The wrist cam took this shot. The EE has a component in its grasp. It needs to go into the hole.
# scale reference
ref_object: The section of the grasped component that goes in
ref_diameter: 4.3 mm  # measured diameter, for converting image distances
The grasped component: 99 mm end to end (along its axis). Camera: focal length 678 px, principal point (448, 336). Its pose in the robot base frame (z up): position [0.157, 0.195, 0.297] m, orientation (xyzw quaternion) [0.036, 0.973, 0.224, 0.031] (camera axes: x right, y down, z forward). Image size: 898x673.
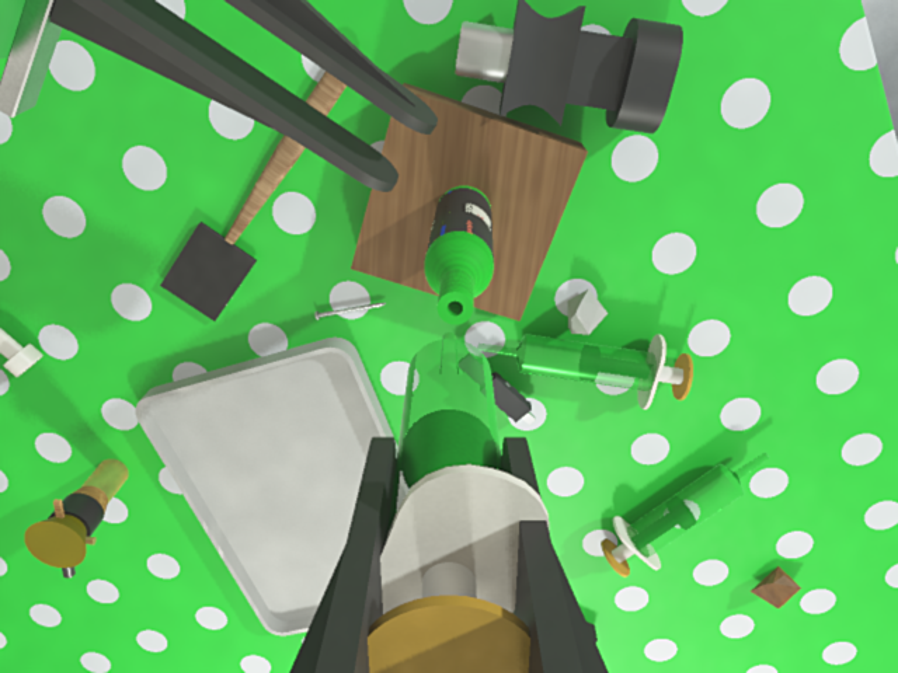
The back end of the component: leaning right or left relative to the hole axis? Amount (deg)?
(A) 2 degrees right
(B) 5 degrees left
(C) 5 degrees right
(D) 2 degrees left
A
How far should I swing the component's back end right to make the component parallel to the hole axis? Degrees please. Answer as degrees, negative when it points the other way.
-2
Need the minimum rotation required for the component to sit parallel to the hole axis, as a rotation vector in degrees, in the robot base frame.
[-2, 3, 0]
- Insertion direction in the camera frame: [0.04, -0.44, 0.90]
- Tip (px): (449, 338)
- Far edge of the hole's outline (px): (454, 315)
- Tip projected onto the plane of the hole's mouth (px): (453, 299)
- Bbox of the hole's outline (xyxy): [447, 301, 463, 315]
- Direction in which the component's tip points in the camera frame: [0.00, -0.40, 0.92]
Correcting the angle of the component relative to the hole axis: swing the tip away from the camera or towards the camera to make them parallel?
Towards
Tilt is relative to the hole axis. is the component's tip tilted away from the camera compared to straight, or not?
yes
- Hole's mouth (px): (455, 308)
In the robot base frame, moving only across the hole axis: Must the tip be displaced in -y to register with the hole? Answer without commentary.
No
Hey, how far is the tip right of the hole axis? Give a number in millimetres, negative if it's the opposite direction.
-0.8
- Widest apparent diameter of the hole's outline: 16 px
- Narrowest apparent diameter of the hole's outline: 15 px
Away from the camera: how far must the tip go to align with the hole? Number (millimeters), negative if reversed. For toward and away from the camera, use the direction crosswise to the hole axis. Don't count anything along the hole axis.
2.7
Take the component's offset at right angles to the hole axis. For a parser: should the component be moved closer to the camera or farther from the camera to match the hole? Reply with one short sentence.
It should be moved farther from the camera.
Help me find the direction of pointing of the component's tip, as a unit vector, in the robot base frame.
[0.05, 0.04, -1.00]
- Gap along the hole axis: 25.0 mm
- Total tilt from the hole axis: 4 degrees
